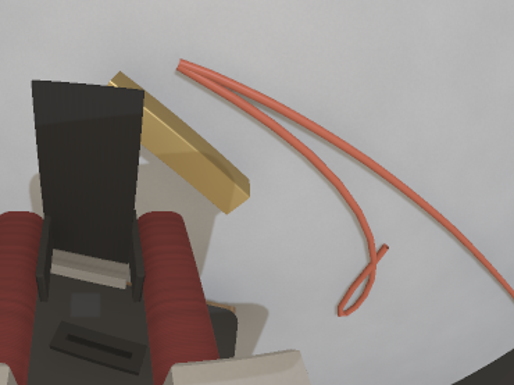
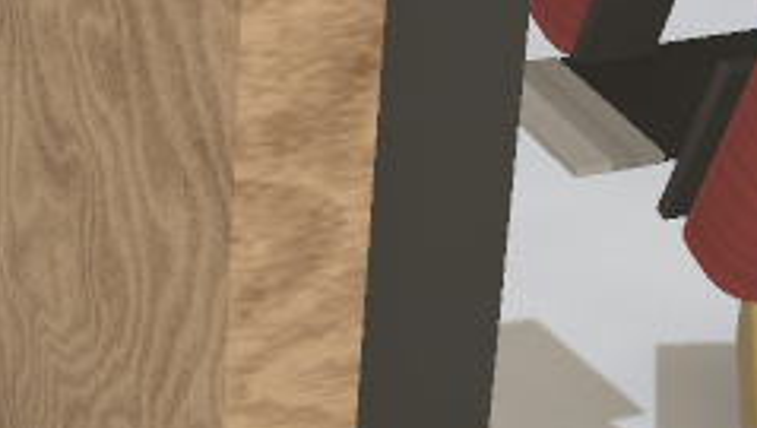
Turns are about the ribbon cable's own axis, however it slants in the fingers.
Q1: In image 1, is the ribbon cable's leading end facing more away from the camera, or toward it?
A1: Away

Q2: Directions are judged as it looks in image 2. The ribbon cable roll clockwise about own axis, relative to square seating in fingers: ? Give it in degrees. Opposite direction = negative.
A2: -16
